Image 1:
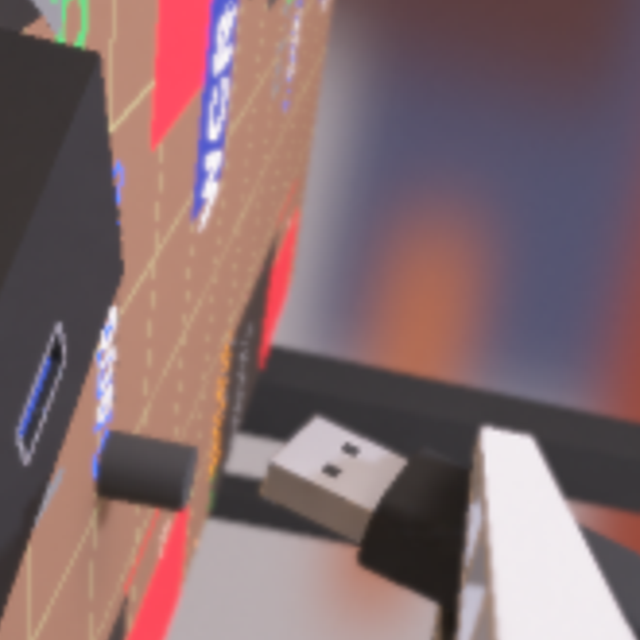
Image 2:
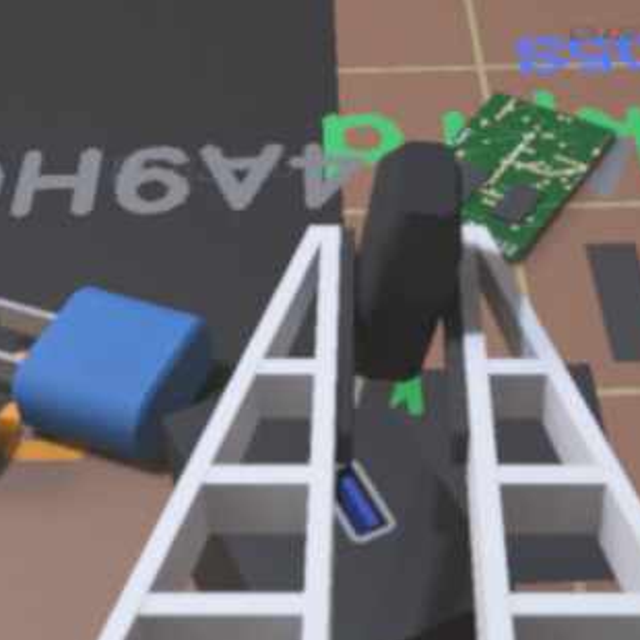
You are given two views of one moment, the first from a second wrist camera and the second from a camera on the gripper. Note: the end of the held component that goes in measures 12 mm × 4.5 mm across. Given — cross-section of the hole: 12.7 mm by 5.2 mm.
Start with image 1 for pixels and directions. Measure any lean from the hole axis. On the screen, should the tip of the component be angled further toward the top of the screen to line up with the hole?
No
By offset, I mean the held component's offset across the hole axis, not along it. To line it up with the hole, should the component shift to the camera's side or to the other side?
the camera's side
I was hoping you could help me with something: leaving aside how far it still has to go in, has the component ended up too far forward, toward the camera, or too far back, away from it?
back
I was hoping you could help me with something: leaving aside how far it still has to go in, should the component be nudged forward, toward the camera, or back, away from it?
forward
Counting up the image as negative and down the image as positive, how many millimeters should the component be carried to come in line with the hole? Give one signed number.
-1.1 mm
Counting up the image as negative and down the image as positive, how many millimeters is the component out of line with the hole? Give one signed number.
+1.1 mm
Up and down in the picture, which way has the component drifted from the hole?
Down
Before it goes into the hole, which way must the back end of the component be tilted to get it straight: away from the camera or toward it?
The back end must be tilted 10° away from the camera.
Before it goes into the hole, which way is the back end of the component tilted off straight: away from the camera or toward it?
The back end is tilted 10° toward the camera.
